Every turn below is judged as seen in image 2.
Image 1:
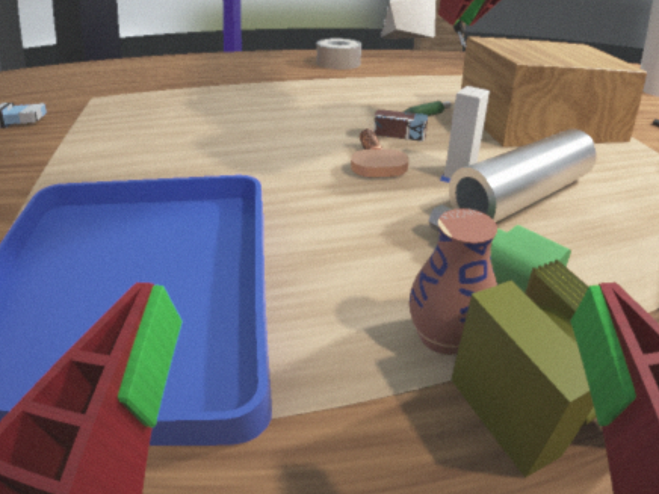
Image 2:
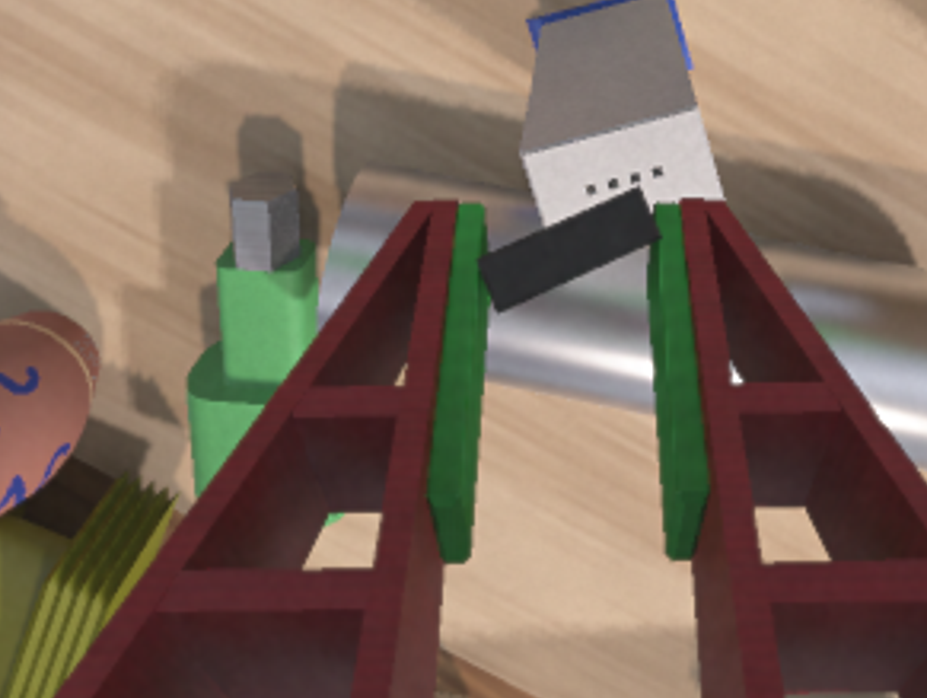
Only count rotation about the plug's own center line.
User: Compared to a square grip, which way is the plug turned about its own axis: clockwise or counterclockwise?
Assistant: counterclockwise
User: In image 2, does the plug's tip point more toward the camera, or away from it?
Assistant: away
